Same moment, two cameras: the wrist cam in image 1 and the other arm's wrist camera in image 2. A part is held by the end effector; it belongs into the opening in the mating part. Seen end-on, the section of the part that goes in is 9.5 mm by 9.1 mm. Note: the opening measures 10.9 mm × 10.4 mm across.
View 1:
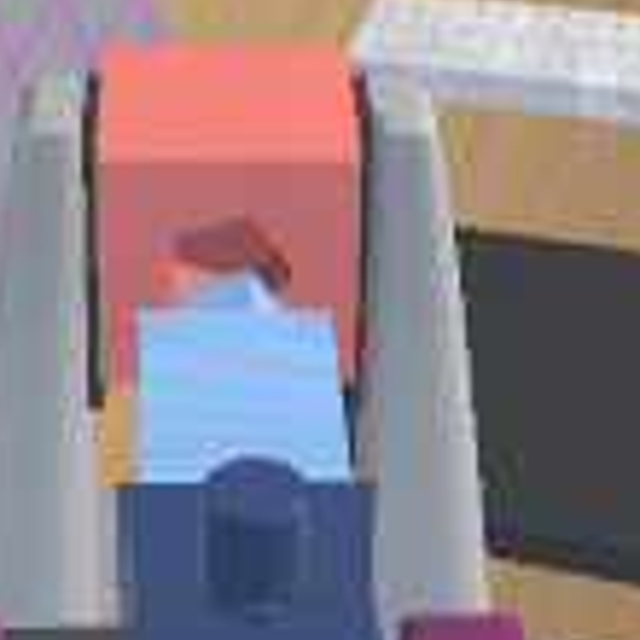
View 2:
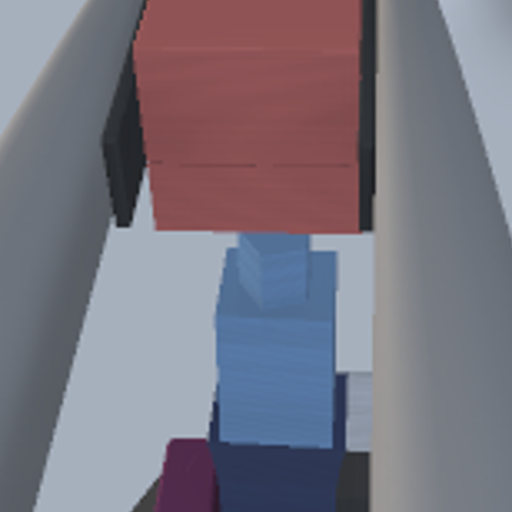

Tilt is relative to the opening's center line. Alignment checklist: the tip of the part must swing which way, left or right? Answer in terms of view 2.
left

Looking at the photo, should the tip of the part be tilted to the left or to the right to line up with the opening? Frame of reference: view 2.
To the left.

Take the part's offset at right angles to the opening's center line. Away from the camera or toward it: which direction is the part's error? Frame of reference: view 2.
Away from the camera.

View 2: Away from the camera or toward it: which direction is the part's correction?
Toward the camera.

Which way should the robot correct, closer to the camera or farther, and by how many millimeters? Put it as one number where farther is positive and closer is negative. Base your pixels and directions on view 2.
-4.0 mm

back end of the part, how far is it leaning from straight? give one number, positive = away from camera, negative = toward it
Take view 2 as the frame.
-3.2°

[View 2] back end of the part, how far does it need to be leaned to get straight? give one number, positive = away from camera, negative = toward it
+3.2°

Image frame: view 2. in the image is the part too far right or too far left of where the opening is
too far right

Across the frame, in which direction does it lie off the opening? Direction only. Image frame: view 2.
right
